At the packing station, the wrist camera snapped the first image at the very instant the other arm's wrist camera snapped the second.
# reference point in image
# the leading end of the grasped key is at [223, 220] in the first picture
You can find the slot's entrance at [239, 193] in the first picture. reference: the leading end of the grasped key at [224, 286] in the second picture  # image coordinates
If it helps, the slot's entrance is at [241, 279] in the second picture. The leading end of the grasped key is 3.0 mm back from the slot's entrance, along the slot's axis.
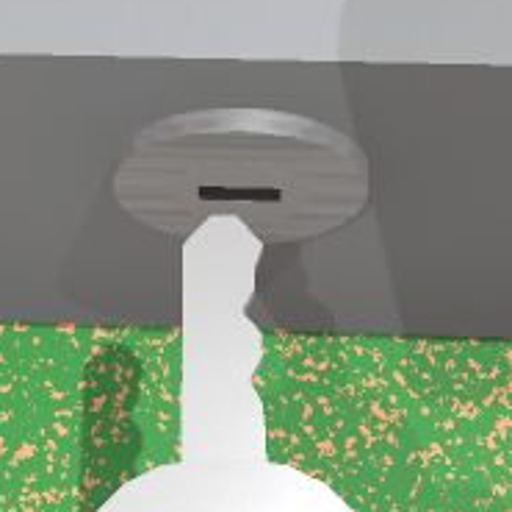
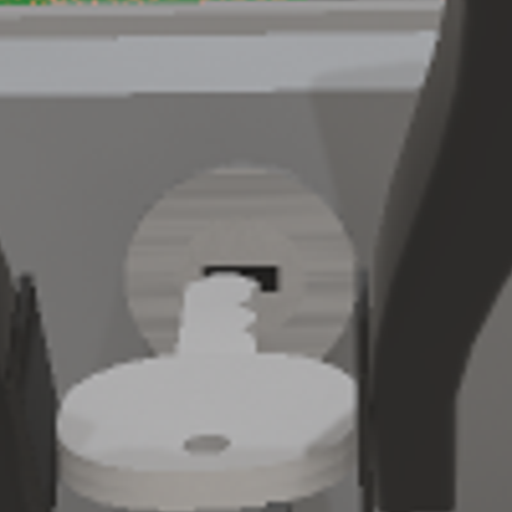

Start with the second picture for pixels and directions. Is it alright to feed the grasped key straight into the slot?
No. Tilt the grasped key's back end 2° left, pivoting on its tip. Shift the grasped key 2 mm right. Then slide it straight in.
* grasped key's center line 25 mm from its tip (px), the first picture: [224, 479]
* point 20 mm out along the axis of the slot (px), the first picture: [233, 393]
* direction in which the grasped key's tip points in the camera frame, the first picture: [0.01, -0.95, 0.32]
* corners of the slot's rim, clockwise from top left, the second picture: [202, 266], [278, 265], [279, 291], [203, 293]
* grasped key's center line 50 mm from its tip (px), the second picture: [204, 489]
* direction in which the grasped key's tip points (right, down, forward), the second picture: [-0.07, -0.21, 0.97]
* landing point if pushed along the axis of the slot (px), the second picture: [226, 276]
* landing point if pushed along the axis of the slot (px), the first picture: [224, 191]
